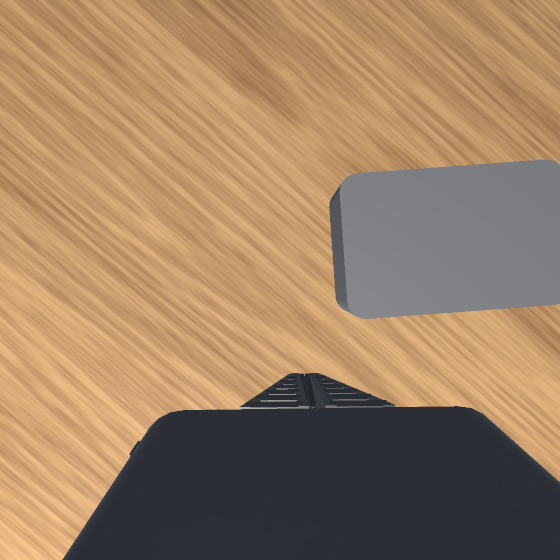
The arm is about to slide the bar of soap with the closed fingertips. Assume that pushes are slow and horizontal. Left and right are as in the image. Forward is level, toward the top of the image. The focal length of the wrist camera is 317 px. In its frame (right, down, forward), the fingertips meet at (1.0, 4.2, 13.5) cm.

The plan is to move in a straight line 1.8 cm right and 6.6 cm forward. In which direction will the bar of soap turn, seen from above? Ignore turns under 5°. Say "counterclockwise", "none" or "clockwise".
clockwise
